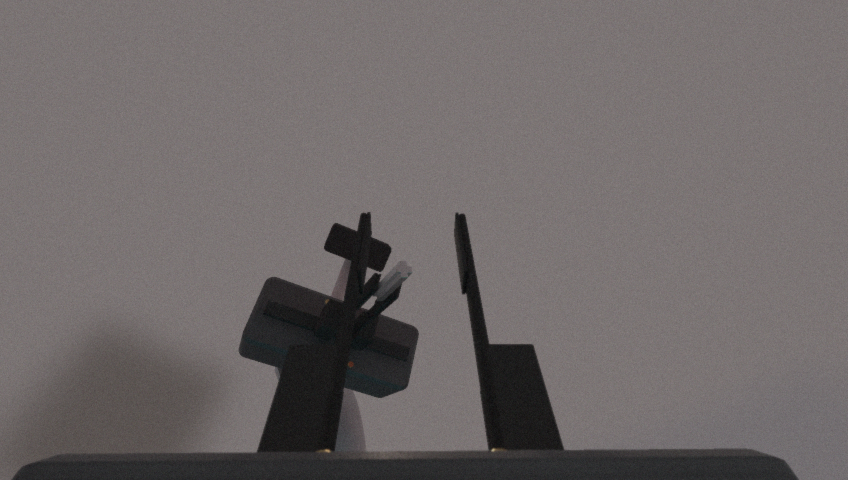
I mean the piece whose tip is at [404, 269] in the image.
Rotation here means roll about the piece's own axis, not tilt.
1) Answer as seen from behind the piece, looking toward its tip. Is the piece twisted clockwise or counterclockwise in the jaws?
Clockwise
